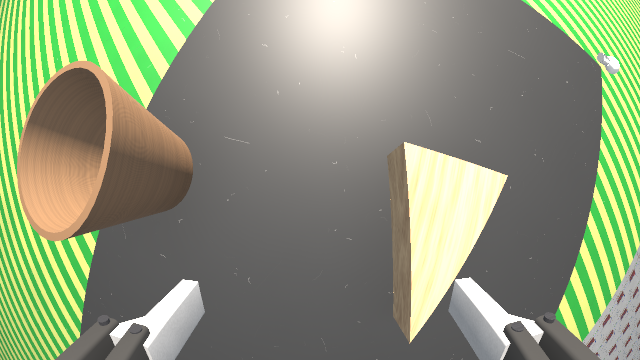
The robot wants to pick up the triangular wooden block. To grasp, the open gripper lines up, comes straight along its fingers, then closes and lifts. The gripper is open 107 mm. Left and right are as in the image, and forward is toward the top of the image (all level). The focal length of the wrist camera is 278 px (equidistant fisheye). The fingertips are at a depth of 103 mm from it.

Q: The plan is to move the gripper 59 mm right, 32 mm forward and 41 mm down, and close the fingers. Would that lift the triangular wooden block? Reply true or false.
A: true
